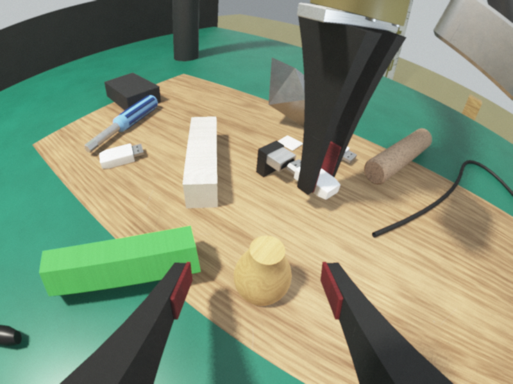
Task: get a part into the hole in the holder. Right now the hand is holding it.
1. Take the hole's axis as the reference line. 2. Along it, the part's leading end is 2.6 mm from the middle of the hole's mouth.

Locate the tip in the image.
(293, 163)

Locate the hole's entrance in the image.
(287, 163)

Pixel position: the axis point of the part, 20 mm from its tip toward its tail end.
(313, 177)

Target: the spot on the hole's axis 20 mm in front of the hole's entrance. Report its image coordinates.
(309, 177)

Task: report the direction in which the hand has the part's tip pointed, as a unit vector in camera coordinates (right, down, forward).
[-0.64, -0.56, 0.54]

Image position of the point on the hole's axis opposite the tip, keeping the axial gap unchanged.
(290, 165)

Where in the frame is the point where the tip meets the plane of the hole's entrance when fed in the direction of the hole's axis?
(290, 161)

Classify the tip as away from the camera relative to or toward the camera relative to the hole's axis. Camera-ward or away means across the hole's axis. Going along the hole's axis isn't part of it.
away

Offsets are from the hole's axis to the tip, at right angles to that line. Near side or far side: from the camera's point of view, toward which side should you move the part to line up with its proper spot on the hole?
Near side

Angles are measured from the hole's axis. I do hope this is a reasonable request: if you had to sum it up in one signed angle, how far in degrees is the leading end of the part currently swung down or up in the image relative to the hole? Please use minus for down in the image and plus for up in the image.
+2.3°

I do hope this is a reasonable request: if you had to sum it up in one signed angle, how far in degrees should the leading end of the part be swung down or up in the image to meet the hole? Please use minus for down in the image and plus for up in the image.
-2.3°
